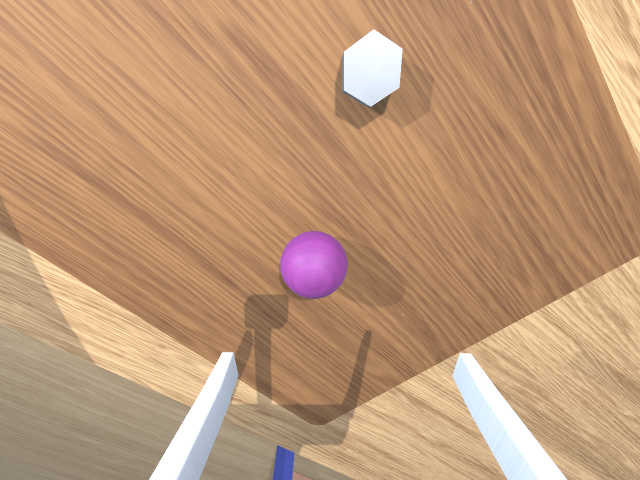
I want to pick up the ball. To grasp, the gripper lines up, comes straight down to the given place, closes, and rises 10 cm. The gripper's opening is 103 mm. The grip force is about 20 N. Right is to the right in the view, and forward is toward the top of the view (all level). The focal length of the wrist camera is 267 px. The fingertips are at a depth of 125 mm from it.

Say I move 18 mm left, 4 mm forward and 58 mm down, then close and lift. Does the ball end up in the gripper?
No.

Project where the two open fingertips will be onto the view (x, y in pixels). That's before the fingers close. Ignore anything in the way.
[233, 283] and [390, 283]

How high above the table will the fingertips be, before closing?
46 mm

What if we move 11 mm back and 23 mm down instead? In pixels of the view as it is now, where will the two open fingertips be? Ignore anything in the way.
[250, 342] and [433, 343]

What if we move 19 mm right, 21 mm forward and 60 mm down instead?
[288, 260] and [452, 260]

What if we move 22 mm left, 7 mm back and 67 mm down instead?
[235, 288] and [380, 288]

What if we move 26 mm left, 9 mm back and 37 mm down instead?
[214, 320] and [382, 321]
